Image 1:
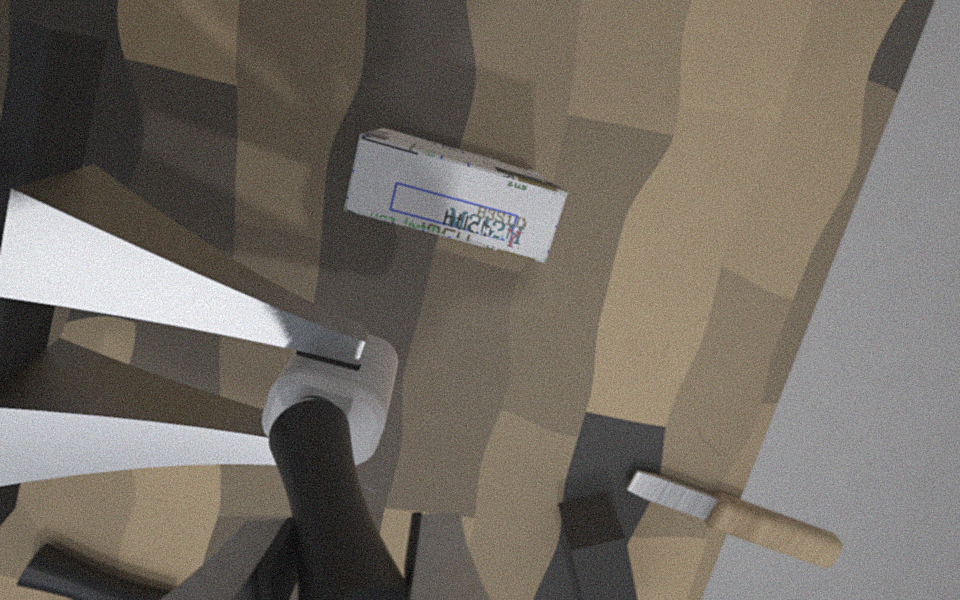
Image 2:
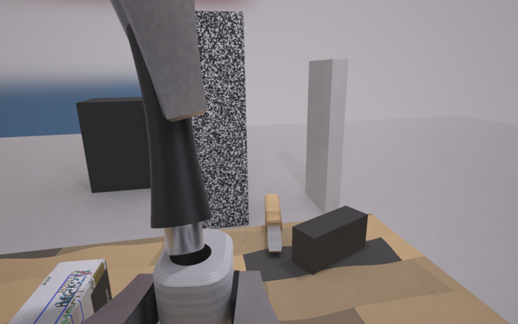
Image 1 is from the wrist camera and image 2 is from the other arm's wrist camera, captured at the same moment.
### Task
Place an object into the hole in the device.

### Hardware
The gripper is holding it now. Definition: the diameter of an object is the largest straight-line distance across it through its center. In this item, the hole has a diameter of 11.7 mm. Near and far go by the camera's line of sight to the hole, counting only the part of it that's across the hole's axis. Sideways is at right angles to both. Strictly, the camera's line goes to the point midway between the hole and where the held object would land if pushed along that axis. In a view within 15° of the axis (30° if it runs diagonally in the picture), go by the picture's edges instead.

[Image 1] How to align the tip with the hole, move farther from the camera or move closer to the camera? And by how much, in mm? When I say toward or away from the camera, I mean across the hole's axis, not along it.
0.6 mm farther

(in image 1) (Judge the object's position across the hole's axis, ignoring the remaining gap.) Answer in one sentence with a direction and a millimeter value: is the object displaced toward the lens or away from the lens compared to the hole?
It is displaced 0.6 mm toward the lens.
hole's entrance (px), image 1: (314, 418)
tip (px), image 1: (305, 418)
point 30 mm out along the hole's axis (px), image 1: (276, 502)
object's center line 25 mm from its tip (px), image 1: (322, 481)
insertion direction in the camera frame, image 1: [-0.05, -0.31, 0.95]
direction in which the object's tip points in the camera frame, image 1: [-0.39, -0.29, 0.88]
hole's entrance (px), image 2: (190, 253)
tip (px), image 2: (186, 249)
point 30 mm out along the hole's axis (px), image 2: (181, 150)
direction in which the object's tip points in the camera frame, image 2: [0.14, 0.99, -0.03]
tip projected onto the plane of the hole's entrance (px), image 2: (186, 257)
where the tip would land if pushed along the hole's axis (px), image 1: (308, 413)
